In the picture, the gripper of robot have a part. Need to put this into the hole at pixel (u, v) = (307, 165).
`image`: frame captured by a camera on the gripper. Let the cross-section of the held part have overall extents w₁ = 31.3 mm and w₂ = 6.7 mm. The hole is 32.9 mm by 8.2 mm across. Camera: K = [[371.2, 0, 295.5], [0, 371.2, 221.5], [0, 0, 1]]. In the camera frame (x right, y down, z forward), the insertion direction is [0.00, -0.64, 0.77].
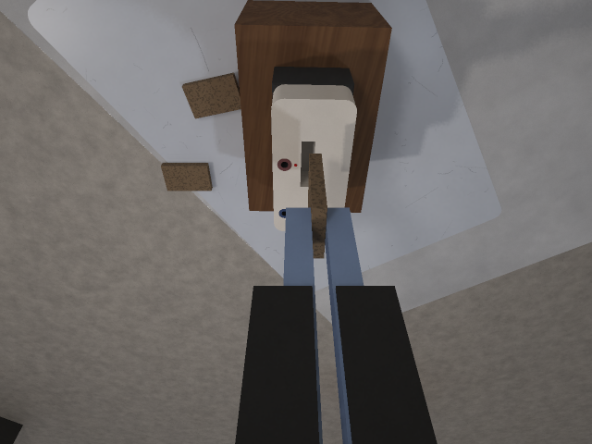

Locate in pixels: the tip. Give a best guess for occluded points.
(314, 178)

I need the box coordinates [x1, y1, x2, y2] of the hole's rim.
[300, 141, 315, 187]

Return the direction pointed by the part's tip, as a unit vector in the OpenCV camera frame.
[0.00, -0.63, 0.77]

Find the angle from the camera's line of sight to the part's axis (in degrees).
32.8

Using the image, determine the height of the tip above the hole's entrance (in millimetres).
25

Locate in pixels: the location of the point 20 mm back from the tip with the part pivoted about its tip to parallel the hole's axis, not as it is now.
(315, 199)

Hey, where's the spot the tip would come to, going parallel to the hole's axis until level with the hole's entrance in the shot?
(312, 155)

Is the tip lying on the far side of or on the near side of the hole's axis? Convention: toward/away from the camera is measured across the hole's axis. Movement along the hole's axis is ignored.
Near side

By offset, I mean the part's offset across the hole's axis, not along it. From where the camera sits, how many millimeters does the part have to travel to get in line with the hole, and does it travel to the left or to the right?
4 mm, to the left

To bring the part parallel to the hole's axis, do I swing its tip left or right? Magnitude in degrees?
0.1° right
